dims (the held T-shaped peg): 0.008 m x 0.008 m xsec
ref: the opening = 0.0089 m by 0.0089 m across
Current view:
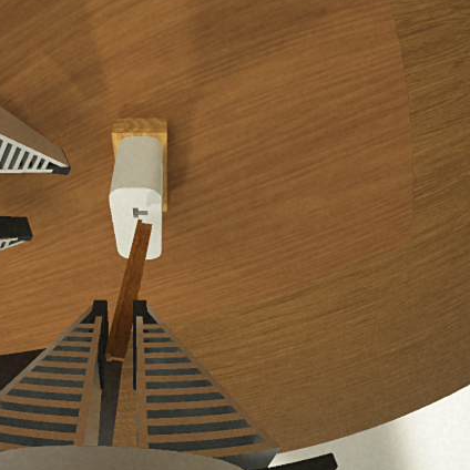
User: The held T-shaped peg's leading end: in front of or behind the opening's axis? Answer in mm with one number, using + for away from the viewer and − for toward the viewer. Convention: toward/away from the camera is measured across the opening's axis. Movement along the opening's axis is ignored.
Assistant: -6.3
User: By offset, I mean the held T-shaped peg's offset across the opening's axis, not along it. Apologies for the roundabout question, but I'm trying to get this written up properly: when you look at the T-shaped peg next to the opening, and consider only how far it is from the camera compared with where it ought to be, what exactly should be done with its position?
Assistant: Move it farther from the camera
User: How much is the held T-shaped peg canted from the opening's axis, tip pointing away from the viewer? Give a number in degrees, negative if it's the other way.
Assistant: +8
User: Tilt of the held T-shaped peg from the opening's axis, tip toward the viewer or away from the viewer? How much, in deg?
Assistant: 8° away
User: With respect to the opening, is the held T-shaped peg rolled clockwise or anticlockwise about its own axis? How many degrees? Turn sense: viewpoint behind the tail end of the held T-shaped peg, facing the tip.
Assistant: Unclear from this view: somewhere between 18° clockwise and 12° anticlockwise. A closer look or another angle would help.
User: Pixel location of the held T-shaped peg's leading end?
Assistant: x=144, y=224
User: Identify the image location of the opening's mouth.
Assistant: x=140, y=213
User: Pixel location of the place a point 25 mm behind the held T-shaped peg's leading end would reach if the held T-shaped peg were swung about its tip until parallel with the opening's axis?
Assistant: x=142, y=262
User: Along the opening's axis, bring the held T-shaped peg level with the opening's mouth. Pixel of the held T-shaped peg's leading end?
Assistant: x=146, y=206
